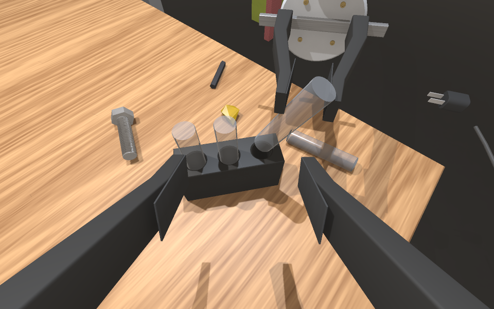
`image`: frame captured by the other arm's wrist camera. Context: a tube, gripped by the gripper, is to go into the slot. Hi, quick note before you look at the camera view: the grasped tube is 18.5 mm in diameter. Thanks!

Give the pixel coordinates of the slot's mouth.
(261, 149)
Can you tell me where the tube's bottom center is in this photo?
(262, 143)
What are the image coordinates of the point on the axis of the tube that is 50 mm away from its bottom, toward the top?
(292, 117)
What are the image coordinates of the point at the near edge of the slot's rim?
(260, 158)
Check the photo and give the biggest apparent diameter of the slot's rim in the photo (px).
20 px
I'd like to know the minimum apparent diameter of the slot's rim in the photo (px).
17 px
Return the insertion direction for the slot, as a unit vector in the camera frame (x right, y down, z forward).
[0.00, 0.52, 0.85]
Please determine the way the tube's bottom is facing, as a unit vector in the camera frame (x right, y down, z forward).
[-0.38, 0.35, 0.85]
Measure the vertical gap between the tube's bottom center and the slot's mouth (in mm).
11 mm
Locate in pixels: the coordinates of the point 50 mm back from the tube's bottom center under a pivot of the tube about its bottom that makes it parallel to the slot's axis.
(266, 105)
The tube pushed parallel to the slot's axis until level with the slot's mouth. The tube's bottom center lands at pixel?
(262, 149)
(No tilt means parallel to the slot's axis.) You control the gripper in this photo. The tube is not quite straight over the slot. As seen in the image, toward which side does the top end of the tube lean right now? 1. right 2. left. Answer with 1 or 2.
1
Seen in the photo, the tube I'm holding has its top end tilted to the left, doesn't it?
No
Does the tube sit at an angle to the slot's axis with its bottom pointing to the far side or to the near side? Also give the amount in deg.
Far side, 6°
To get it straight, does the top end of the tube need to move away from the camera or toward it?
Away
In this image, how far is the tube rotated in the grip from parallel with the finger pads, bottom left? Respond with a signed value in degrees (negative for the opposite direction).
27
